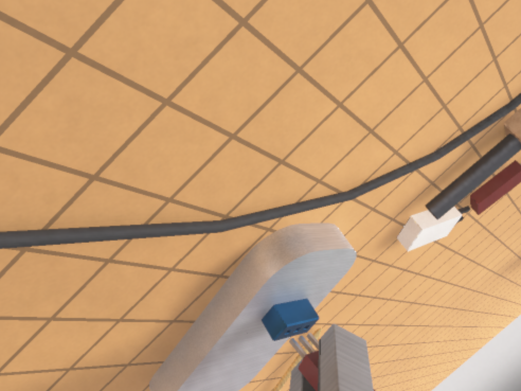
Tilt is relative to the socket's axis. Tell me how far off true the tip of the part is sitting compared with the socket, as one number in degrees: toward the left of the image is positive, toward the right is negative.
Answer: 9°
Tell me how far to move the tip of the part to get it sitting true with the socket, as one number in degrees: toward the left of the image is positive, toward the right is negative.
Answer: -9°
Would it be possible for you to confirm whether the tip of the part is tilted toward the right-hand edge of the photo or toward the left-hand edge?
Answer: It is tilted toward the left-hand edge.
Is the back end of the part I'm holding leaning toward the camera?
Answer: Yes.
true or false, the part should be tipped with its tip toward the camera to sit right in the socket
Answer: true
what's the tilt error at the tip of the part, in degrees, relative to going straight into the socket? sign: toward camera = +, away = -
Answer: -6°
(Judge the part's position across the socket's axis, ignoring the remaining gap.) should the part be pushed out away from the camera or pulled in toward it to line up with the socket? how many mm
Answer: pulled in toward the camera, 1.7 mm
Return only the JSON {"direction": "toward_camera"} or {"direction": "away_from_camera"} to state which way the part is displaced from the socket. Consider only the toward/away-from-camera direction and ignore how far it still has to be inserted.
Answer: {"direction": "away_from_camera"}
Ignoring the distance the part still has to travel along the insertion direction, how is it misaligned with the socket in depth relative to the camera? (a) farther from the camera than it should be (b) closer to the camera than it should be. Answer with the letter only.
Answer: a
